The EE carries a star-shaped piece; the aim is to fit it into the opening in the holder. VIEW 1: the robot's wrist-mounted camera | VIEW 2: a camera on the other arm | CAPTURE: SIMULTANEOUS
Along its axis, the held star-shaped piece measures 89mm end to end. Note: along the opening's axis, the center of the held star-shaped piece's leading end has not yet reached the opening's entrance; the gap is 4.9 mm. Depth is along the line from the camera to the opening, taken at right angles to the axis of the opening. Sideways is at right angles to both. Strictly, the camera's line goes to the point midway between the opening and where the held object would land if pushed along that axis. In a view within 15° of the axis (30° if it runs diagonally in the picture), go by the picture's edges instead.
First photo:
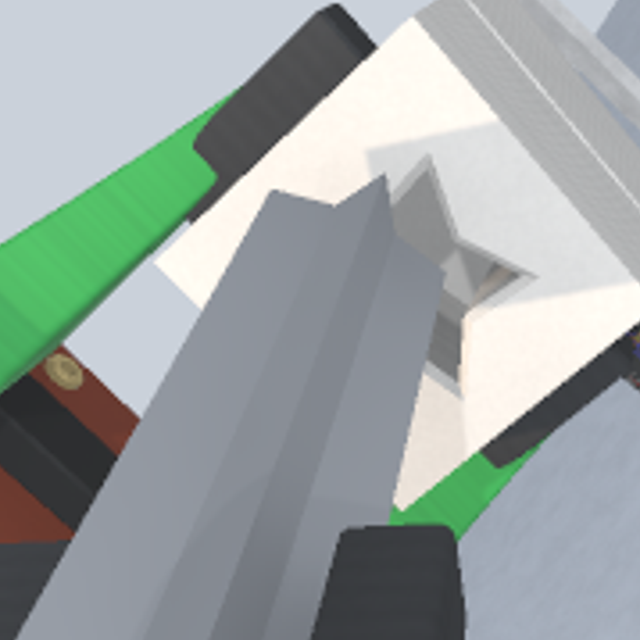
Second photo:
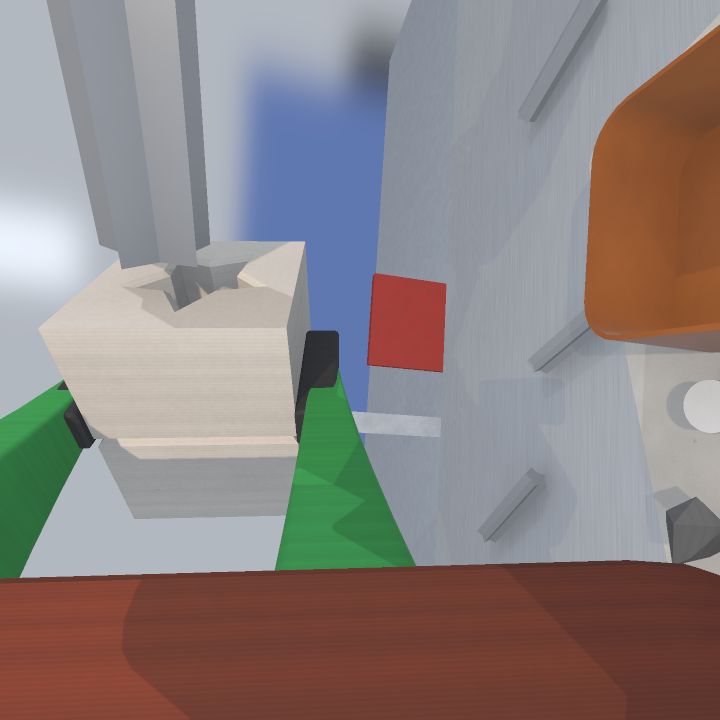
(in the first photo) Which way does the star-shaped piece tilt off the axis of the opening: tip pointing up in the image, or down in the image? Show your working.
Tip at (349, 256)
50 mm back along its center line: (246, 522)
If it were straight, that would be at (168, 462)
The difference has a component of 62.0 px down in the image
At about 13.83 px/mm, that's 62.0 / 13.83 = 4.5 mm
Its rear end leans asin(4.5 / 50) = 5° that way, so its tip points up in the image
=> Up

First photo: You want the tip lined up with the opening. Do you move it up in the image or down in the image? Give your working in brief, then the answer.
Tip at (349, 256), opening at (406, 283)
Gap along the axis ≈ 4.9 mm
Pushed straight in, it lands at (361, 243)
Its miss has a component of 40.5 px up in the image
Scale that way ≈ 10.01 px/mm
Offset = 40.5 / 10.01 = 4.0 mm
=> Down

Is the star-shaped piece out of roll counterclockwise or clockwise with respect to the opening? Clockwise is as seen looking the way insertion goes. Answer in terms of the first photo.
Clockwise

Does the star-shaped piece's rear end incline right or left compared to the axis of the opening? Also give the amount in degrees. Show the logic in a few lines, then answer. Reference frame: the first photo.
Tip at (349, 256)
50 mm back along its center line: (246, 522)
If it were straight, that would be at (168, 462)
The difference has a component of 65.7 px right
At about 14.74 px/mm, that's 65.7 / 14.74 = 4.5 mm
Its rear end leans asin(4.5 / 50) = 5° that way, so its tip points left
=> Right, 5°

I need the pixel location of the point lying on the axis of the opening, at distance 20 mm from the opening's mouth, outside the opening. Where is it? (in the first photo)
(359, 349)

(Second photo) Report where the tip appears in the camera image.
(158, 250)

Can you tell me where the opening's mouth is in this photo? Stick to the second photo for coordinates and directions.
(199, 275)

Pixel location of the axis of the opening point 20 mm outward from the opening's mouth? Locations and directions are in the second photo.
(172, 152)

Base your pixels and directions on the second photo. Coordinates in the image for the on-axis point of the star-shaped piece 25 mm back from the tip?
(134, 75)

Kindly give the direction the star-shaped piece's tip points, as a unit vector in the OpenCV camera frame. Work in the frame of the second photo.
[-0.15, 0.82, 0.56]

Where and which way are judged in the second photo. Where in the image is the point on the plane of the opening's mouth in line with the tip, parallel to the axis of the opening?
(165, 277)

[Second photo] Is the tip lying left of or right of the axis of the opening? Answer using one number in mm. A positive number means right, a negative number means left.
-5.5

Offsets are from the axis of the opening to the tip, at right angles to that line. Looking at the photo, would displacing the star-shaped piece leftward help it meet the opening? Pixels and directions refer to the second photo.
No
